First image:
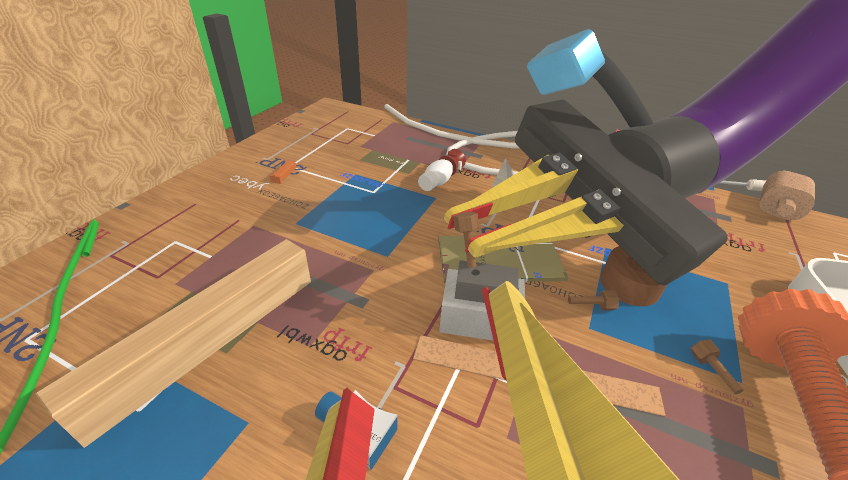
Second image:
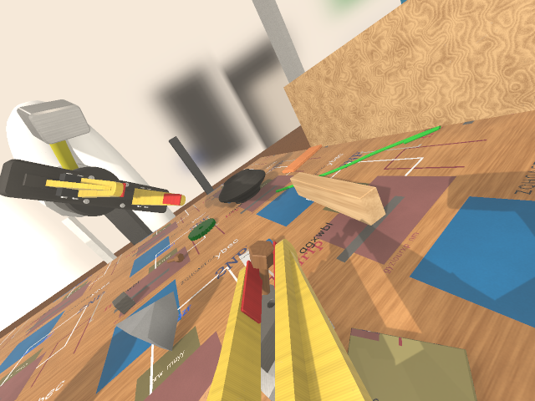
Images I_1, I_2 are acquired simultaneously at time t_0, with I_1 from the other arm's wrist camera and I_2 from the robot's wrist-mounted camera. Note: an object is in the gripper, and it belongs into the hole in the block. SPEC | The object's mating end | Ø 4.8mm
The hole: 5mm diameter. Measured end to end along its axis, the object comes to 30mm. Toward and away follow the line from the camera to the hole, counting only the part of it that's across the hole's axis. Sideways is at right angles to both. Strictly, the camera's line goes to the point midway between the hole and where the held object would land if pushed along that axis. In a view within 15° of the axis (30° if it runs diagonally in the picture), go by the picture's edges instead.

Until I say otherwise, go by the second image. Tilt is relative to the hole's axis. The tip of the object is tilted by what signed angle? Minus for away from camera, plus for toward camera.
-16°

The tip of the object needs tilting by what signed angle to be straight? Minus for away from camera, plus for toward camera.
+16°

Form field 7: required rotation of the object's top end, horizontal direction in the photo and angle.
Left, 21°

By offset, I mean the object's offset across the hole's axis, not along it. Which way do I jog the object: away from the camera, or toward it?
toward
